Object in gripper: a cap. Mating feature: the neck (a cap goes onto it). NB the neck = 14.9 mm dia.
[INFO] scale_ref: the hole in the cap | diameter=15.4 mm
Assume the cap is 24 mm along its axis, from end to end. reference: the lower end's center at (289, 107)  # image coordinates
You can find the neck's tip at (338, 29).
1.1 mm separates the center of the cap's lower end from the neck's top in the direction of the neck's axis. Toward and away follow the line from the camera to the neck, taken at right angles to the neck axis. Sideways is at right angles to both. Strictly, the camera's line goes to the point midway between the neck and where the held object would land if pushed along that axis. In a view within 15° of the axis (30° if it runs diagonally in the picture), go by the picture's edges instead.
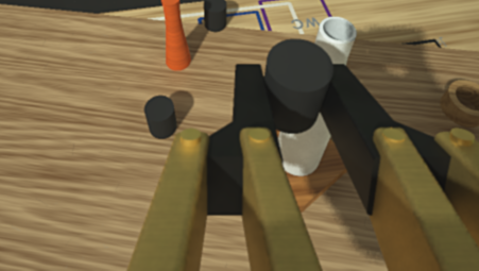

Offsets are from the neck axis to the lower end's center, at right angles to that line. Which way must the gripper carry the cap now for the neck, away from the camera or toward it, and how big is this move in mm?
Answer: Away from the camera, 43 mm.
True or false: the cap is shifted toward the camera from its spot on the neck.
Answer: True
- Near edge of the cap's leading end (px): (281, 132)
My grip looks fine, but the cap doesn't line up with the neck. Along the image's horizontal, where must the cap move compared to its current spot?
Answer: To the right of it.
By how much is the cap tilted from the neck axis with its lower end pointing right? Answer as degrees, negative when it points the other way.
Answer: 0
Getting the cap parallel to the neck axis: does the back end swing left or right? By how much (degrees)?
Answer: 0°
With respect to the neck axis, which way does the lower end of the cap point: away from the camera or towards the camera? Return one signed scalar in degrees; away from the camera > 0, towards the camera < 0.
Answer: 0
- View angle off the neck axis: 45°
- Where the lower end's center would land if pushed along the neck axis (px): (288, 109)
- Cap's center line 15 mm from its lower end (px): (295, 82)
